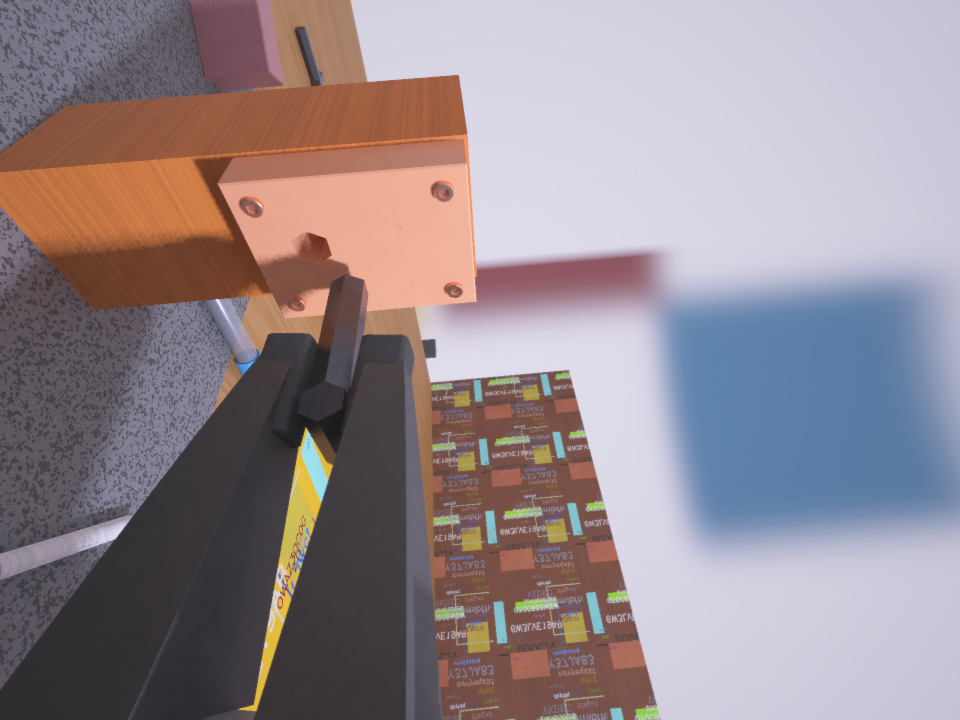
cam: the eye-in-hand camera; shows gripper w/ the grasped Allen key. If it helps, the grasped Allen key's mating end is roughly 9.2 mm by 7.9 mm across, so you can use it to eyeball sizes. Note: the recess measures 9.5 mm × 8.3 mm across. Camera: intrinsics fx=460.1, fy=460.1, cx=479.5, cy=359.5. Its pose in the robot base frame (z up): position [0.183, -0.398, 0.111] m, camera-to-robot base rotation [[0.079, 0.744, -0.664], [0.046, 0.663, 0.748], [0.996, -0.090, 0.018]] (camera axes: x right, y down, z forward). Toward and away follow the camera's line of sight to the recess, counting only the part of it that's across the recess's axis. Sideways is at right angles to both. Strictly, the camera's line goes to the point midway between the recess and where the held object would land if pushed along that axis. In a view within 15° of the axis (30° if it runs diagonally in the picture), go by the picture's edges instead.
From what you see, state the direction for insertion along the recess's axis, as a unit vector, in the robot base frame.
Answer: [-1.00, 0.00, 0.00]
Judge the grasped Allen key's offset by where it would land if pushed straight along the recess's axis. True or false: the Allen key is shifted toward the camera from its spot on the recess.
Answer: False
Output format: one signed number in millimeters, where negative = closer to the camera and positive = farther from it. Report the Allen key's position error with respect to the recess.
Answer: 3.6
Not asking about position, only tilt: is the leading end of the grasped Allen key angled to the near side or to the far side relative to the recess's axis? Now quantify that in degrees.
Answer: 0.0 deg
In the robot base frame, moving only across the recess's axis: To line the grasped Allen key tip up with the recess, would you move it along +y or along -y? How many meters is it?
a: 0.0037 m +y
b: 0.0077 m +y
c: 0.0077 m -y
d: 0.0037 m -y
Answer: c
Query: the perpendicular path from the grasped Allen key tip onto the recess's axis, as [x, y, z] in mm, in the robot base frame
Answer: [0.0, -7.7, -7.9]
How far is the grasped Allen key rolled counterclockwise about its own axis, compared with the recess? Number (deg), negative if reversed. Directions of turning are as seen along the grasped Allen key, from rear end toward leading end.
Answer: 0.0
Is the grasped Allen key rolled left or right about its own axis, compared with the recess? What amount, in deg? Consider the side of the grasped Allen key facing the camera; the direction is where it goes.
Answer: 0.0 deg
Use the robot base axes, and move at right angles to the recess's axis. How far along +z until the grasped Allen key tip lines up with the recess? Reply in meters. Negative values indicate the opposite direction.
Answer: -0.0079
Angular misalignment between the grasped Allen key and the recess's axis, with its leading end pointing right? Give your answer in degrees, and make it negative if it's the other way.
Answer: 0.0
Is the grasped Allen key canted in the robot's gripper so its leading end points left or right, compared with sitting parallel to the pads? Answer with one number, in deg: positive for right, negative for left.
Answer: -8.2
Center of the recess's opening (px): (312, 248)
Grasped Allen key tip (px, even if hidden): (350, 287)
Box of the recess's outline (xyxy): [292, 232, 331, 263]
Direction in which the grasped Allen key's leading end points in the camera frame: [-0.08, -0.74, 0.66]
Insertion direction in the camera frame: [-0.08, -0.74, 0.66]
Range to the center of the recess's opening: 12.0 cm
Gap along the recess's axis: 0.0062 m
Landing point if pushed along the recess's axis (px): (353, 271)
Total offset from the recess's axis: 0.0110 m
